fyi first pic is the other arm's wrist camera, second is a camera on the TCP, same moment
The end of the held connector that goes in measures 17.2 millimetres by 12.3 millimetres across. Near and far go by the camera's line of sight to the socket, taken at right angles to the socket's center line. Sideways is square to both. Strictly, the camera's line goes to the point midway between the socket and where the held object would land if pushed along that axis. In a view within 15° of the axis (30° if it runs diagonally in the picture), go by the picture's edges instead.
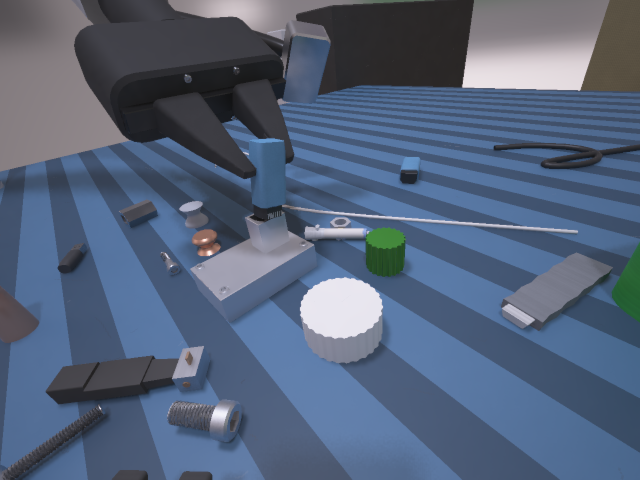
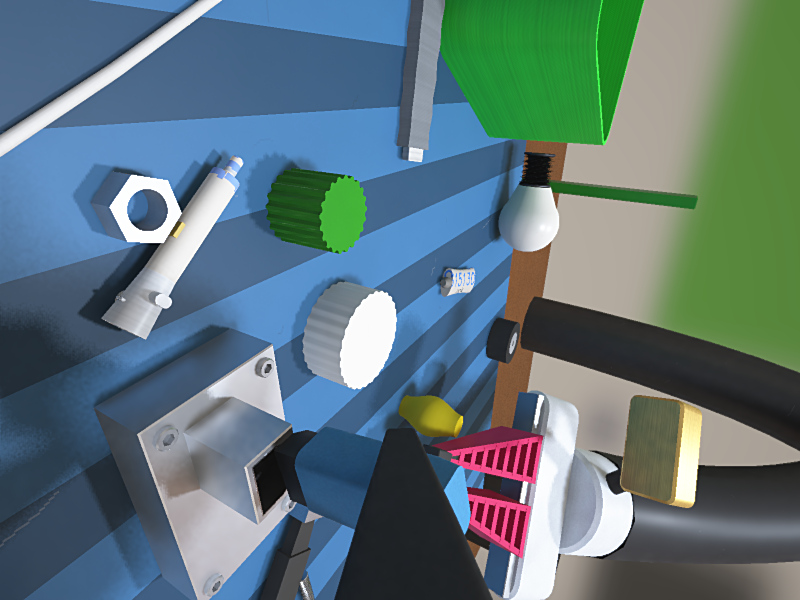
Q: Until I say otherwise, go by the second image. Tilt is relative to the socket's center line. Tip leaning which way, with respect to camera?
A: Away from the camera.

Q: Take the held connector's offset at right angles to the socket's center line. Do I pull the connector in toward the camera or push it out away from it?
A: Pull it in toward the camera, 3.2 mm.

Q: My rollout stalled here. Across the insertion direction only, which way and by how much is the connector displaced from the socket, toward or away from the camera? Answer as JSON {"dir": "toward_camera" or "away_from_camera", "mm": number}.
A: {"dir": "away_from_camera", "mm": 3.2}

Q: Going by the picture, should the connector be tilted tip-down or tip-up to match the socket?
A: tip-up

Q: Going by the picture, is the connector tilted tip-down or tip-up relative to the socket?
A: tip-down

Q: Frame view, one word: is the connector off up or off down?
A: up

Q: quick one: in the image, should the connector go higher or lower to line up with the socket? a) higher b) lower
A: b
